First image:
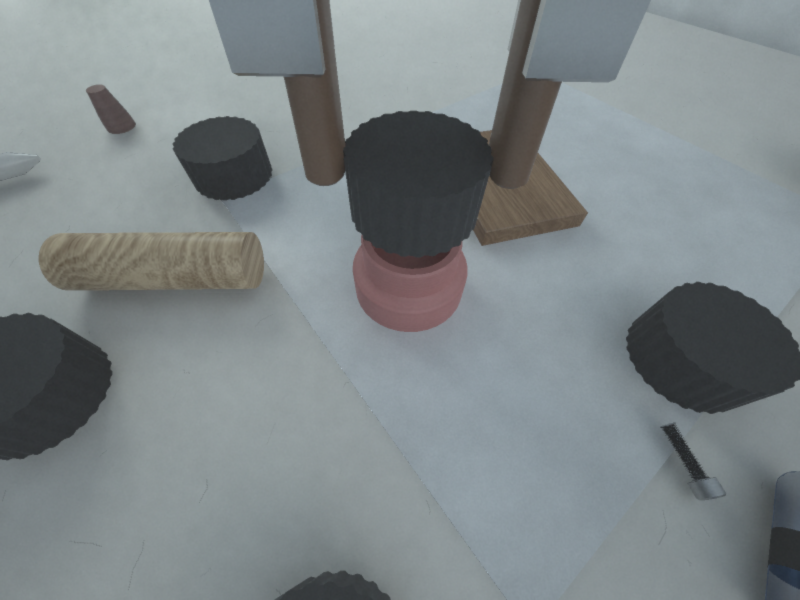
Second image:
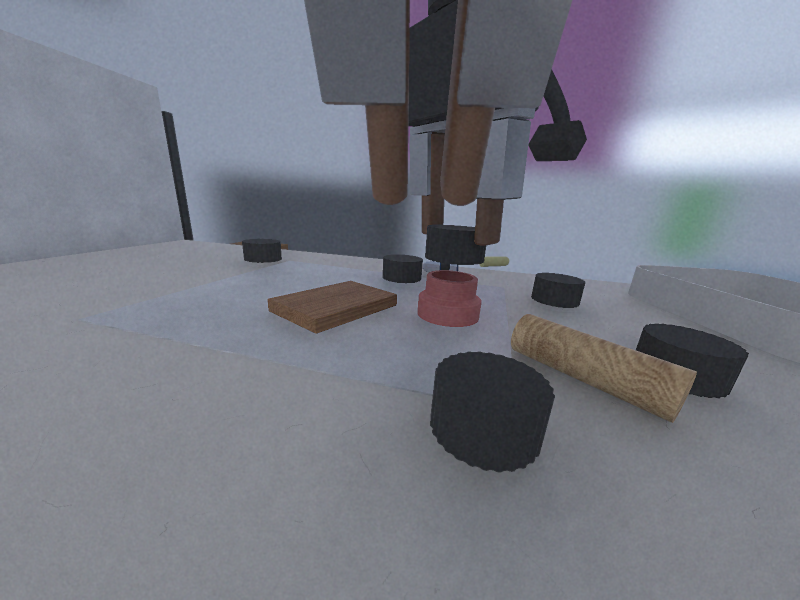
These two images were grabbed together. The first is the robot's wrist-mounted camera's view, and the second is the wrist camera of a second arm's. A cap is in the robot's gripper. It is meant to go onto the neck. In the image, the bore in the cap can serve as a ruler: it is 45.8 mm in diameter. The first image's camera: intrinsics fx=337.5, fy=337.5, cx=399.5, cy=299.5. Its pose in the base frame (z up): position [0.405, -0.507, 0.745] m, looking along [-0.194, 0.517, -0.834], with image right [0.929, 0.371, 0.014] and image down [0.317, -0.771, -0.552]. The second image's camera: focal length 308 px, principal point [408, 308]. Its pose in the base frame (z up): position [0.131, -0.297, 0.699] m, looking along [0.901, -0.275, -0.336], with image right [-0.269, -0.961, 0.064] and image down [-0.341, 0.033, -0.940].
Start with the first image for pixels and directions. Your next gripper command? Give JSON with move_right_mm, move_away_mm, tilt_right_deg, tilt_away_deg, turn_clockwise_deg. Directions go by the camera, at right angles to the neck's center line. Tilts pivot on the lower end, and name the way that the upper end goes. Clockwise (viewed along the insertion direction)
{"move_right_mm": -0.1, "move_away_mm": 0.0, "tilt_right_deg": 0, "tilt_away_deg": 0, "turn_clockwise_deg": 0}

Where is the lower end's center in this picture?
[413, 209]

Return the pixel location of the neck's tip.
[412, 236]

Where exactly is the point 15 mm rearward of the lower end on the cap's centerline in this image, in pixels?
[416, 177]

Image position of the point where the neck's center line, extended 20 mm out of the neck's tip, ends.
[414, 199]

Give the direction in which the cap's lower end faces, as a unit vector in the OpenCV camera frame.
[-0.02, 0.55, 0.83]

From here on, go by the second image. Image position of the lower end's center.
[454, 258]

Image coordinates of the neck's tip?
[452, 275]

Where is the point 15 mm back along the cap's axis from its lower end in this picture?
[456, 241]

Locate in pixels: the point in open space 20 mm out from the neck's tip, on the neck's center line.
[455, 252]

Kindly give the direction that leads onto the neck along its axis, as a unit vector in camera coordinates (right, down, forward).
[-0.06, 0.94, 0.34]

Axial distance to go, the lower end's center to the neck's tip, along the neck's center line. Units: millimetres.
14.8 mm

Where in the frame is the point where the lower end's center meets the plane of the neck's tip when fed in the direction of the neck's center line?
[452, 275]

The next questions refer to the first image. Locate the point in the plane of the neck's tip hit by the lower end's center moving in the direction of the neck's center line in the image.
[412, 236]
